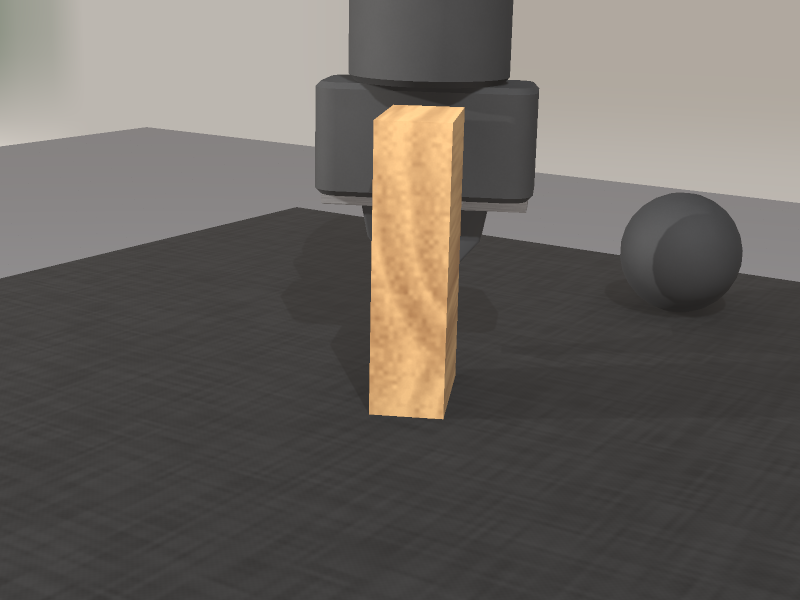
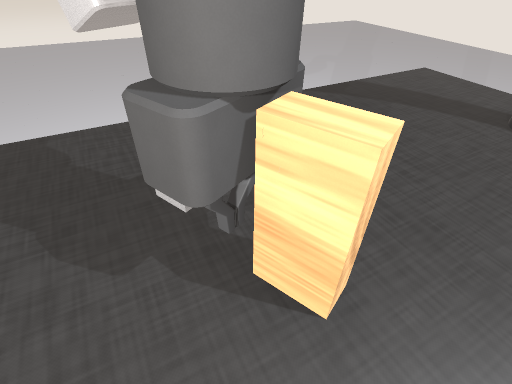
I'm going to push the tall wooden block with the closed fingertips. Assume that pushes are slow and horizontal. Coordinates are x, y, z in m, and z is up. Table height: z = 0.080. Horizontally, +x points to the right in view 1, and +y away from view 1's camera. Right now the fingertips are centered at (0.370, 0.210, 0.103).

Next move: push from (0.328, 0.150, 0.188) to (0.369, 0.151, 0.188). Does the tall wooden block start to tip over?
Yes
